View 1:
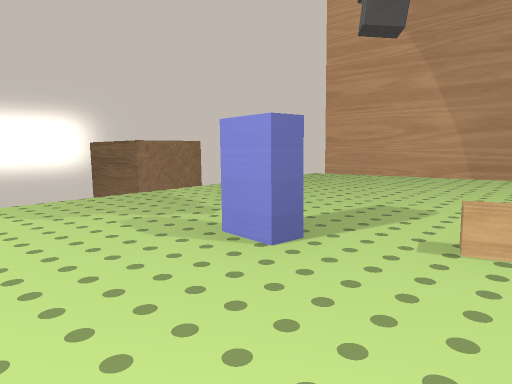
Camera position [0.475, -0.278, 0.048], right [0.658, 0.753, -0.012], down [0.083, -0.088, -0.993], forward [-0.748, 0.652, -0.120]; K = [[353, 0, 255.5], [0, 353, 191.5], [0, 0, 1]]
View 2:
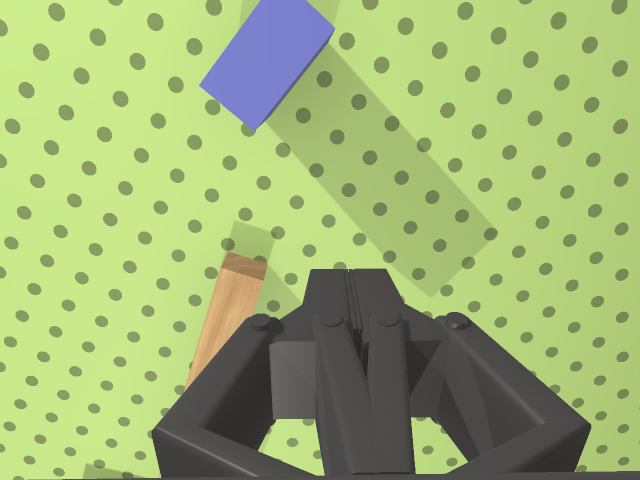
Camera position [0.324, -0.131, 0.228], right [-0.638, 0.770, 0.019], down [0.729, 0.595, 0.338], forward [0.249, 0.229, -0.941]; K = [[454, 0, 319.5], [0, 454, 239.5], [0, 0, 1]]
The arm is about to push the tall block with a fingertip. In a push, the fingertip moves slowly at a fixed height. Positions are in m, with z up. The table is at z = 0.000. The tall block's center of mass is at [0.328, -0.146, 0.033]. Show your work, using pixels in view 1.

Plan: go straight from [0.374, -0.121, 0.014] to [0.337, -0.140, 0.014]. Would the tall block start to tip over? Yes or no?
Center of mass: [260, 176]
Path: [356, 214] to [279, 210]
The push is 0.014 m up, and the edge of the base is 0.023 m past the center of mass.
Tipping takes table friction over about 1.6, and most tables have less.
Answer: No
